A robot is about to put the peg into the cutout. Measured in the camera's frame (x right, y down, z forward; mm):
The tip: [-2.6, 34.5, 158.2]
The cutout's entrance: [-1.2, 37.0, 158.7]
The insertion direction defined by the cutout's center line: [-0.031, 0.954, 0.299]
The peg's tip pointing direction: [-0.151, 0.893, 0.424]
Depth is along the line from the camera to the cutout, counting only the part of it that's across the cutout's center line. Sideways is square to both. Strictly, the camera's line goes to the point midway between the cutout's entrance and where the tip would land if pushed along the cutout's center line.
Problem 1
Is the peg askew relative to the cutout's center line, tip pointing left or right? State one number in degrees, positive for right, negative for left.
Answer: -7
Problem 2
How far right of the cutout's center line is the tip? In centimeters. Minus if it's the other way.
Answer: -0.15
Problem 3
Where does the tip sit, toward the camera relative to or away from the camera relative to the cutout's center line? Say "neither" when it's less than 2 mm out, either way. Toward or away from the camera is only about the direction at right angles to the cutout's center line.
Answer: neither
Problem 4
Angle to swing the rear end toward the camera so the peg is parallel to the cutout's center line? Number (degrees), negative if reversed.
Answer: -8
